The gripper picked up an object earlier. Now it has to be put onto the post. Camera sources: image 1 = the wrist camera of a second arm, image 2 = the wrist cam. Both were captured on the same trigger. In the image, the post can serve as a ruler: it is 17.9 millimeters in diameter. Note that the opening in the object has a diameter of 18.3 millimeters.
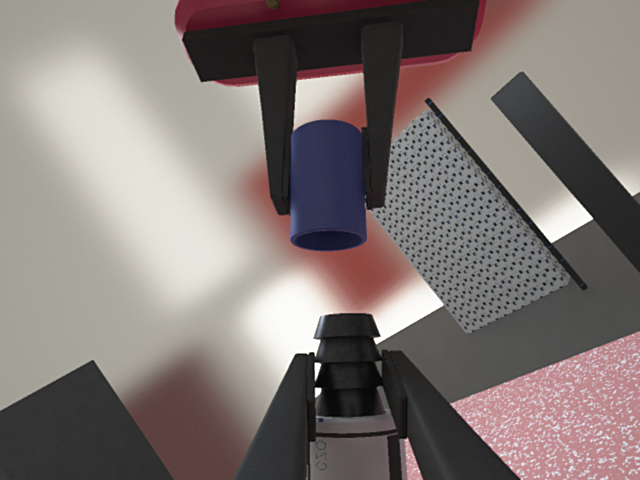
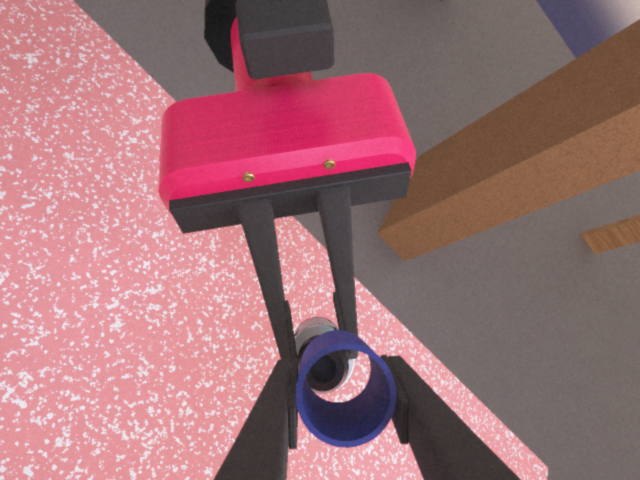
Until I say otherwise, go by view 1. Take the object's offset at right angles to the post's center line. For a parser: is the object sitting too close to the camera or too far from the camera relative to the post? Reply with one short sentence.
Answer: It is too close to the camera.
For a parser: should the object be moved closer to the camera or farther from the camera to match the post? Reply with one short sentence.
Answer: It should be moved farther from the camera.
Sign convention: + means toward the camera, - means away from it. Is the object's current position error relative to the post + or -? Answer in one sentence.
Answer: The error is +.
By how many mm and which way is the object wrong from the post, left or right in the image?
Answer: 4 mm left
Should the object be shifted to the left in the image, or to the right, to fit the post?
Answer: It should be shifted to the right.
